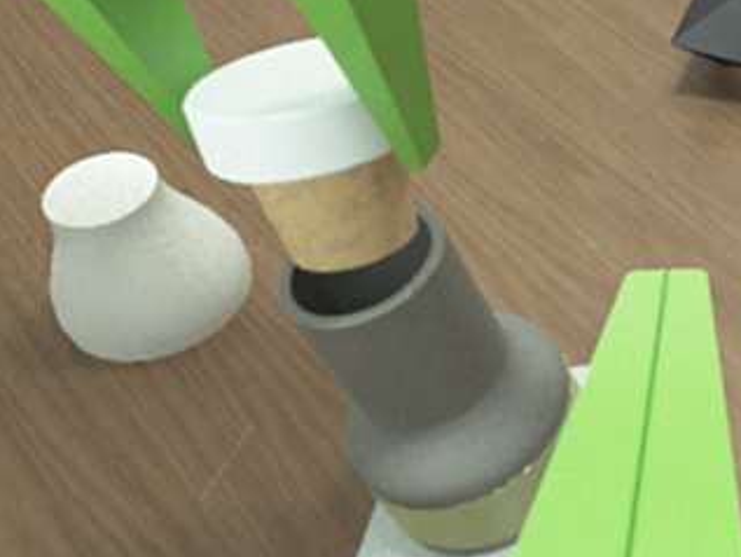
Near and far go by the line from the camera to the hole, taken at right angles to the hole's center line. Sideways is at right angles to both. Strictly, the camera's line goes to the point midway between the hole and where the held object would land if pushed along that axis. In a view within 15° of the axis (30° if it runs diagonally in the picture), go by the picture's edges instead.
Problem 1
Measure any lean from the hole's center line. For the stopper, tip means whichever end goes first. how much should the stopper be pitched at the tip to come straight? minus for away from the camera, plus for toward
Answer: -10°

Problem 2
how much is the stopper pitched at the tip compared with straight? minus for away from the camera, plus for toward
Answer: +10°

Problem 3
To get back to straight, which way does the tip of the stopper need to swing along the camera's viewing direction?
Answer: Away from the camera

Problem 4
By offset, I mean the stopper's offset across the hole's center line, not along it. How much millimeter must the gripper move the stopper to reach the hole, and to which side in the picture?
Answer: 2 mm to the left

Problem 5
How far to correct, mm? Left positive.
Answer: 2 mm

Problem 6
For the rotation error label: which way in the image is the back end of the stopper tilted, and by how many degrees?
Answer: Right, 13°

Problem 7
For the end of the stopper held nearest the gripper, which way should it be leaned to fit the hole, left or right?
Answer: left

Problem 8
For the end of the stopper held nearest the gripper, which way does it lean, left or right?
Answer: right

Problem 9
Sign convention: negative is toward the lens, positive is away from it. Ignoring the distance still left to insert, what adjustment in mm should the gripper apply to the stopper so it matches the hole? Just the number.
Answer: -2

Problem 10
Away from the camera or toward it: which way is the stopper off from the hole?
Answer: away

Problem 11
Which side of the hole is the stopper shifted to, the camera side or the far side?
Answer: The far side, 2 mm.
